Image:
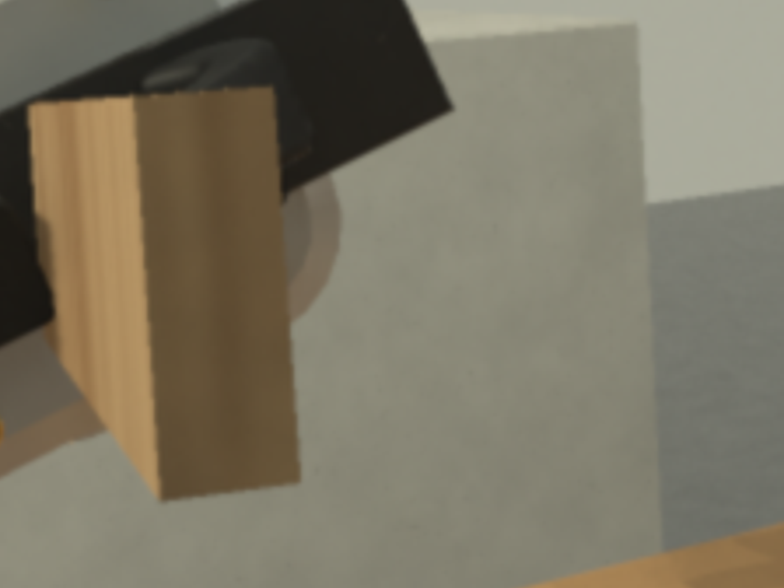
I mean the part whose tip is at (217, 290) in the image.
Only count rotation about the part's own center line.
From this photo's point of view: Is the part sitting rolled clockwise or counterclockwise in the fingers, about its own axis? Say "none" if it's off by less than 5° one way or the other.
clockwise
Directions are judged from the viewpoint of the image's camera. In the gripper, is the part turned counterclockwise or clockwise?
clockwise
